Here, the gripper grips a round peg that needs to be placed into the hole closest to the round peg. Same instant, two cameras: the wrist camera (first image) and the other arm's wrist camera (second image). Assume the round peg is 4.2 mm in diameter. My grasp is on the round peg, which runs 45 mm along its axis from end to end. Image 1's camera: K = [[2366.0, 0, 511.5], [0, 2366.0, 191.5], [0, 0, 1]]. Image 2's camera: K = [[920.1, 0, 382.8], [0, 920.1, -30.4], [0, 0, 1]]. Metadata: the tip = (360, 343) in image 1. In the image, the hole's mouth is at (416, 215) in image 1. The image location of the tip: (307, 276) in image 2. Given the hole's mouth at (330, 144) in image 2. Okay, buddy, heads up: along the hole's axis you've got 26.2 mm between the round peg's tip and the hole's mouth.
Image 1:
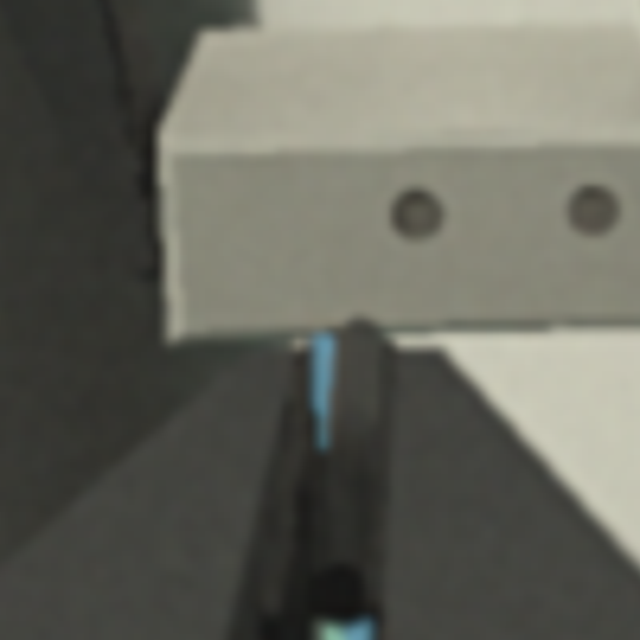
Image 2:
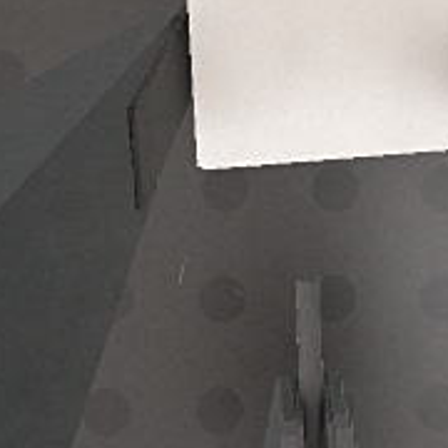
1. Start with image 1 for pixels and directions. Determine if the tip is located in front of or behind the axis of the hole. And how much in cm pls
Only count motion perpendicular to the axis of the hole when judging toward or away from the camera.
behind, 0.3 cm
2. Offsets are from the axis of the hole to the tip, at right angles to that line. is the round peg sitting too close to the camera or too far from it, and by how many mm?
too far from the camera, 3 mm
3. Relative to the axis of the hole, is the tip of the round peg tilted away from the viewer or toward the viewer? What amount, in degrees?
0°
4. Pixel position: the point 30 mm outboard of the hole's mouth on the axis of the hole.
(416, 326)
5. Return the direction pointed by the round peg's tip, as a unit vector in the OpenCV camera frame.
[-0.04, -0.27, 0.96]
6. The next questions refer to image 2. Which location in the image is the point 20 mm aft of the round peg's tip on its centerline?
(310, 373)
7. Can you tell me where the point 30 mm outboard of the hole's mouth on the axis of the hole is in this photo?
(333, 300)
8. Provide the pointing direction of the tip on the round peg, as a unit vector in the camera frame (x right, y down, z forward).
[-0.01, -0.98, -0.22]
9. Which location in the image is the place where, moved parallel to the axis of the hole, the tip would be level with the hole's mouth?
(303, 140)
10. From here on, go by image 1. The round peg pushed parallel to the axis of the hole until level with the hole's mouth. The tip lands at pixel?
(367, 244)
